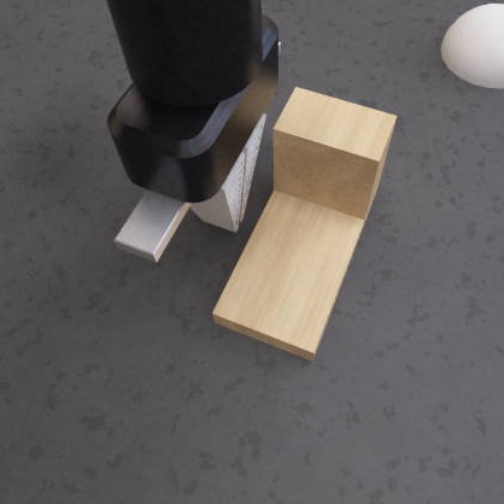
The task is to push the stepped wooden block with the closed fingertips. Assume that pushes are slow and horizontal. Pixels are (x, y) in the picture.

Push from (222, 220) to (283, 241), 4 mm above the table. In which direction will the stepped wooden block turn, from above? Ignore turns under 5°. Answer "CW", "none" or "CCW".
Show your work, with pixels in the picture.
In the picture, it goes mostly right.
The center of mass is at (317, 198). Projected to the push's height, it's at (315, 217).
The push's line passes below the center of mass.
Pushing right, below the center of mass, turns it counterclockwise.
Answer: CCW
